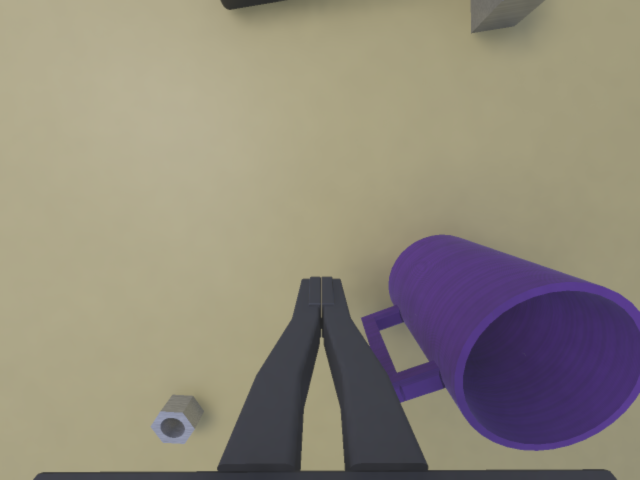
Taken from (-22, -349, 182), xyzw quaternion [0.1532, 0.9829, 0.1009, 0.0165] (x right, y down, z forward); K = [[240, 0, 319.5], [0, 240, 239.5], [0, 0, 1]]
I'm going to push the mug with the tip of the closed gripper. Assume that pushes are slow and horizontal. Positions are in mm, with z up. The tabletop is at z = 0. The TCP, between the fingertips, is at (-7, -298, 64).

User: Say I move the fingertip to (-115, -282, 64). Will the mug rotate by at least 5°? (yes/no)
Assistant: yes

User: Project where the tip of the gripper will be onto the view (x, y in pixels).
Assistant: (532, 260)

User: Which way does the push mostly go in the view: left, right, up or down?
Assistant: right

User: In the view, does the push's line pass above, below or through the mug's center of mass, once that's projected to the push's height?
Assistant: Above it

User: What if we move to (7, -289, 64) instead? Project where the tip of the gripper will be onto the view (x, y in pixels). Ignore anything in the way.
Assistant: (301, 315)

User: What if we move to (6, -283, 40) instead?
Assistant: (309, 303)

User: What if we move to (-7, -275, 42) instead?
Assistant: (332, 310)

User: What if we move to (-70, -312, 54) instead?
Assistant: (424, 228)

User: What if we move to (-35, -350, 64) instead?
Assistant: (345, 179)

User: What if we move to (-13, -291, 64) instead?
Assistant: (336, 302)

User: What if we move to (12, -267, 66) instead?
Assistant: (305, 355)
